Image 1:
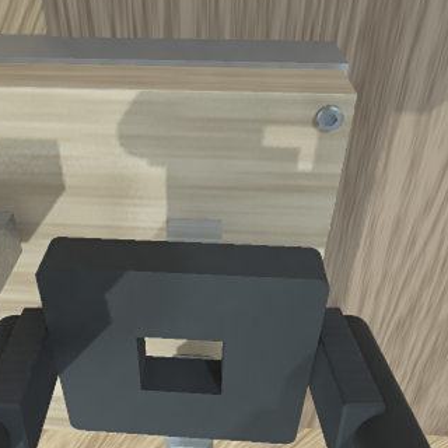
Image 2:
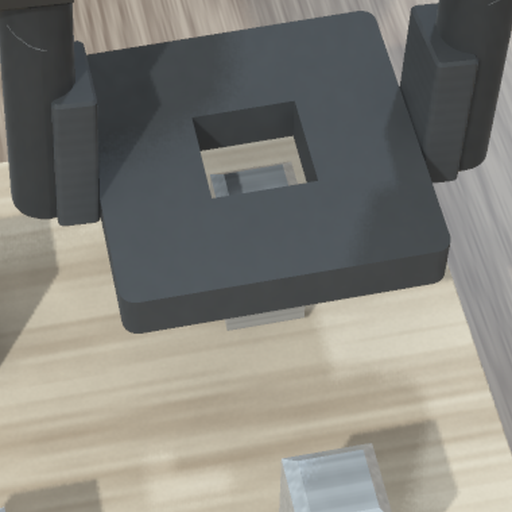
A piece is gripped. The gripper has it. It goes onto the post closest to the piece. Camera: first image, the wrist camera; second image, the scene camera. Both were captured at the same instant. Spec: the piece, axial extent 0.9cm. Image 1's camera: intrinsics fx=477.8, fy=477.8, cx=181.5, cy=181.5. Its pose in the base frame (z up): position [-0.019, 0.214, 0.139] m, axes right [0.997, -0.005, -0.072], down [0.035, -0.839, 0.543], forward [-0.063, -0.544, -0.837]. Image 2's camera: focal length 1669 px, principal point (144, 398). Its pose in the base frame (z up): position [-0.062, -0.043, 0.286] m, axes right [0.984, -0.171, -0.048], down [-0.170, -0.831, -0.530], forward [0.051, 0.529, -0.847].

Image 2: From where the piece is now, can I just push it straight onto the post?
Yes. It's lined up and straight, so slide it straight on.
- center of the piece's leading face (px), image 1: (183, 332)
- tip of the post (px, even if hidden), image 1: (188, 322)
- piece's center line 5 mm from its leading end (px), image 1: (181, 351)
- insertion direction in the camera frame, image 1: [0.07, -0.54, 0.84]
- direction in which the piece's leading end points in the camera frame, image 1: [0.07, -0.54, 0.84]
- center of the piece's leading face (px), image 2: (253, 183)
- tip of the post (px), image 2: (259, 192)
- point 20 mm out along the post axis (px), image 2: (260, 111)
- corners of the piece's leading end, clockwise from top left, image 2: (75, 92), (369, 44), (448, 282), (124, 337)
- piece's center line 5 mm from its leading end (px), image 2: (253, 163)
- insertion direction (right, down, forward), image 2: [0.05, 0.53, 0.85]
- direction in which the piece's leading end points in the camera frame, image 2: [0.05, 0.53, 0.85]
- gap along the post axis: 3 mm
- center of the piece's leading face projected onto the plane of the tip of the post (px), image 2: (253, 193)
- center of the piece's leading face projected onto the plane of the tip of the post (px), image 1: (184, 322)
